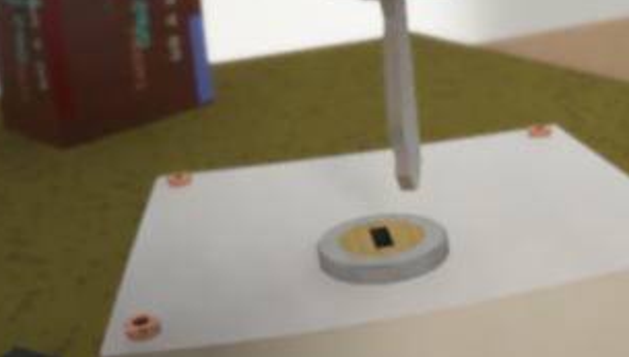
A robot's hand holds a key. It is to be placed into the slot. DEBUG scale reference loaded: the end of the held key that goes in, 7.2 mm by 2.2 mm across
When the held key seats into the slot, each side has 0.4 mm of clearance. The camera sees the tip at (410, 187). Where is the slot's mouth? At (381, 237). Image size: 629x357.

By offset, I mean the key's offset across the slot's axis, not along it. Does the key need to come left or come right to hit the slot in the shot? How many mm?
Left, 5.3 mm
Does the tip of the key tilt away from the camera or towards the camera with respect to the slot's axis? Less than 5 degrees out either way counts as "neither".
neither
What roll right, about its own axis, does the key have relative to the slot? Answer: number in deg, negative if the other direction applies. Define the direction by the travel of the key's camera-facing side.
-26
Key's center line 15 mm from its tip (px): (399, 88)
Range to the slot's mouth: 12.3 cm
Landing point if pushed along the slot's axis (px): (416, 237)
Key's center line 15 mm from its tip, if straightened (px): (399, 88)
